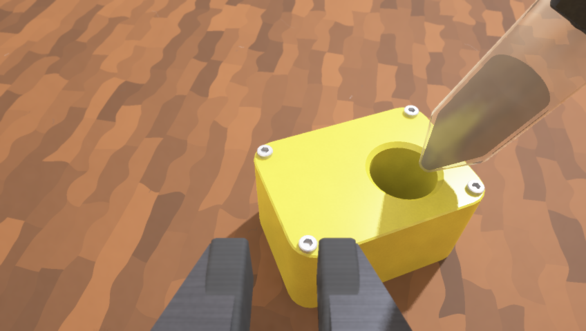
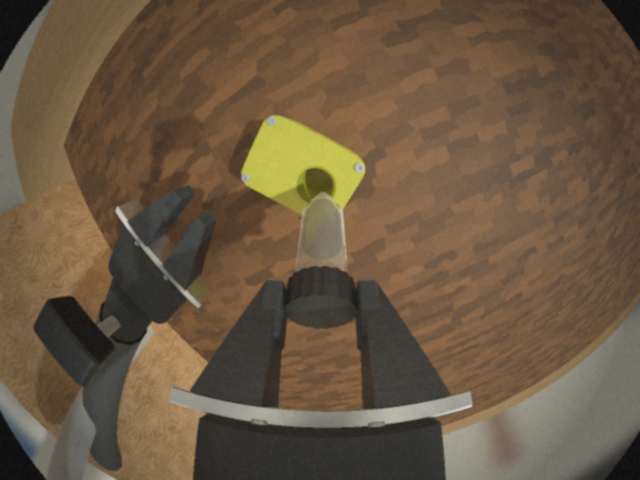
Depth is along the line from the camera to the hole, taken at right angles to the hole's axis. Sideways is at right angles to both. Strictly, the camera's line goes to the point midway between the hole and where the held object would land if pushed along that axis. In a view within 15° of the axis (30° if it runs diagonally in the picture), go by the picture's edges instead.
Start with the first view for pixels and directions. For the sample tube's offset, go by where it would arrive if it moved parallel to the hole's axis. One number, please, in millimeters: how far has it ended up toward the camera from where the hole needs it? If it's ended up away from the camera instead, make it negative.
-4.3 mm

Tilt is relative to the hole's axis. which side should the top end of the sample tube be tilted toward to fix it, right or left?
left

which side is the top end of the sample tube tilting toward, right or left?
right

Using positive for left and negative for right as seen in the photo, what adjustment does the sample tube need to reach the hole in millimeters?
+7.1 mm
